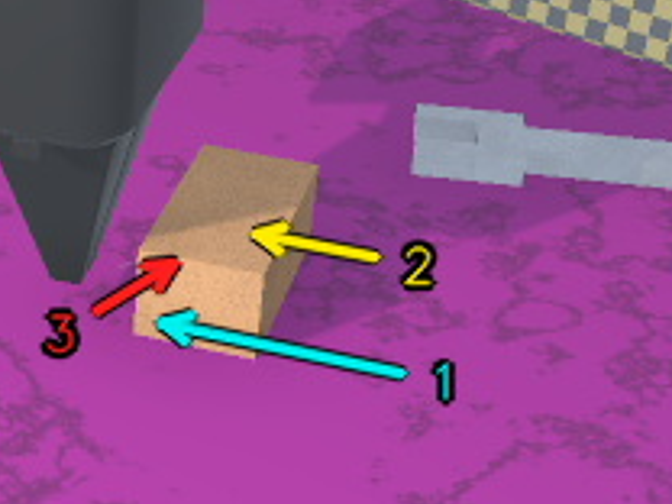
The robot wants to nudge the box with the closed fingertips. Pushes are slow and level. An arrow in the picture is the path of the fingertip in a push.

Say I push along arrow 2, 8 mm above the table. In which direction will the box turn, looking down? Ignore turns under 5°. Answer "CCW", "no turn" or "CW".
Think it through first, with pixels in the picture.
The push goes from [375, 257] to [256, 234].
In the picture, it goes mostly left.
The center of mass is at [228, 247]. Projected to the push's height, it's at [226, 266].
The push's line passes above the center of mass.
Pushing left, above the center of mass, turns it counterclockwise.
Answer: CCW
